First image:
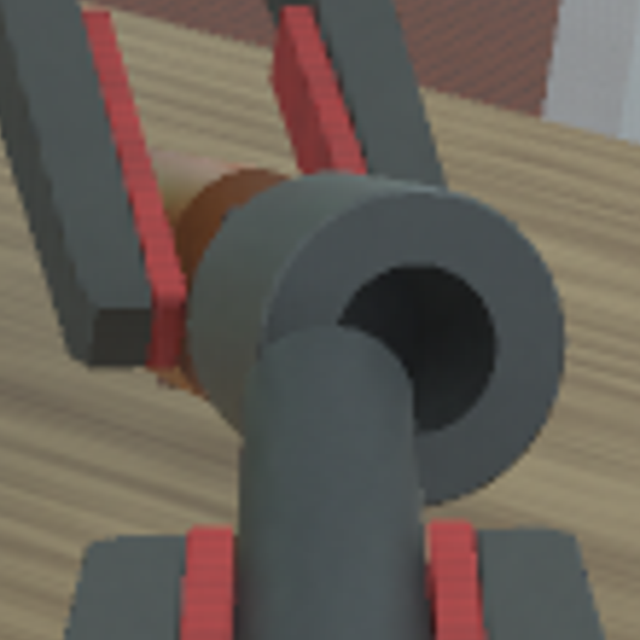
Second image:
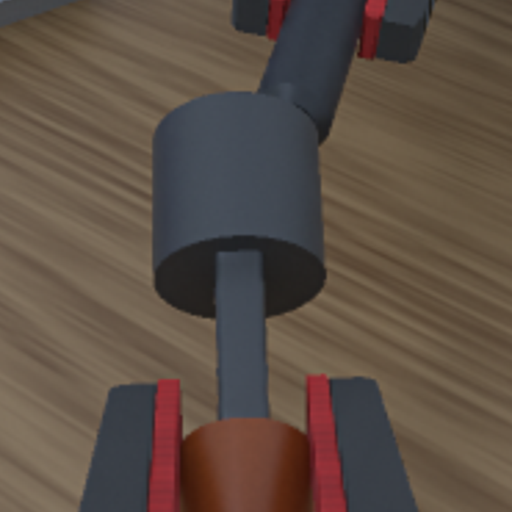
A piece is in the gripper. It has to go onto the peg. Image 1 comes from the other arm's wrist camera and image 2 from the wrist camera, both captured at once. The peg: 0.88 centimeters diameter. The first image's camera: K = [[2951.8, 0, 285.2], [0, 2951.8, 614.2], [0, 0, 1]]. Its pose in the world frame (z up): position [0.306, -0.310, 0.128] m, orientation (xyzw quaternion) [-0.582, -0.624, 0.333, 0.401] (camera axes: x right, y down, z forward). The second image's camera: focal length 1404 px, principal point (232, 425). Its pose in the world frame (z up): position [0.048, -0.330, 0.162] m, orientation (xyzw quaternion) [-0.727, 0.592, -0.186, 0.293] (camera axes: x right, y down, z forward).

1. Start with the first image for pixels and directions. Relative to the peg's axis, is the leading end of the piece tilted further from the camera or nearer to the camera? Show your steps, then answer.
Leading end at (415, 350)
50 mm back along its center line: (201, 274)
If it were straight, that would be at (389, 49)
The difference has a component of 193.0 px further from the camera
At about 13.86 px/mm, that's 193.0 / 13.86 = 13.9 mm
Its tail end leans asin(13.9 / 50) = 16° that way, so its leading end points nearer to the camera
=> nearer
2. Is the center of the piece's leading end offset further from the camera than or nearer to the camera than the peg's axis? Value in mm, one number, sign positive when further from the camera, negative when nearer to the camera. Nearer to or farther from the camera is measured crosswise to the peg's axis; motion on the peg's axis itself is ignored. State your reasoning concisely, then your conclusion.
The first image: leading end at (415, 350), peg at (327, 393)
The second image: leading end at (235, 140), peg at (288, 126)
Let g be the gap along the axis, d the offset away from the first image's camera, and s the offset to the right in the first image
s ≈ 4.7 mm
In the first image it looks 2.2 mm out along the axis: 0.42 g - 0.91 d + 0.03 s = 2.2
In the second image it looks 3.1 mm out along the axis: 0.62 g + 0.78 d + 0.11 s = 3.1
Solving: g = 4.4 mm, d = -0.2 mm
=> -0.2
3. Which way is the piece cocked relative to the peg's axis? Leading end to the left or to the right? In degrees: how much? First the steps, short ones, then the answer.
Leading end at (415, 350)
50 mm back along its center line: (201, 274)
If it were straight, that would be at (389, 49)
The difference has a component of 201.2 px to the left
At about 14.61 px/mm, that's 201.2 / 14.61 = 13.8 mm
Its tail end leans asin(13.8 / 50) = 16° that way, so its leading end points to the right
=> 16° right
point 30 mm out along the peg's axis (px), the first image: (322, 185)
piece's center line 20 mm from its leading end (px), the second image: (240, 311)
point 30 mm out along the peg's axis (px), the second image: (220, 320)
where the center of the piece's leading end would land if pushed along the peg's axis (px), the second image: (244, 115)
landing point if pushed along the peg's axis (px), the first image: (418, 385)
